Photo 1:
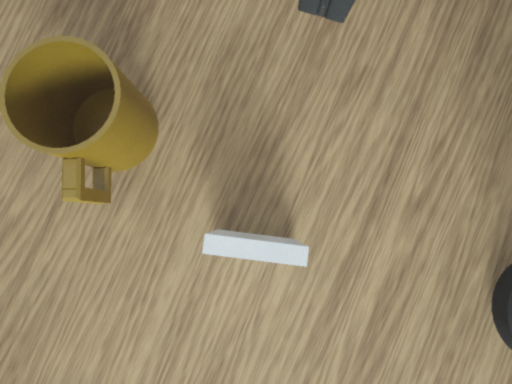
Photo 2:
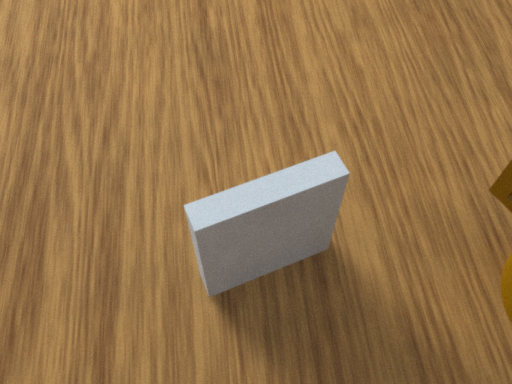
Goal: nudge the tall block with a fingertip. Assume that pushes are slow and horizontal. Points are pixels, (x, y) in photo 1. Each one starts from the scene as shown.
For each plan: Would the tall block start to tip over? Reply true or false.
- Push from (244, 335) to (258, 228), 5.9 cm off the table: true
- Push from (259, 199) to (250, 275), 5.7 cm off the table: true
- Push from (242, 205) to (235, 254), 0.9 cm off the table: false
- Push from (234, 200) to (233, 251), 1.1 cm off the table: false
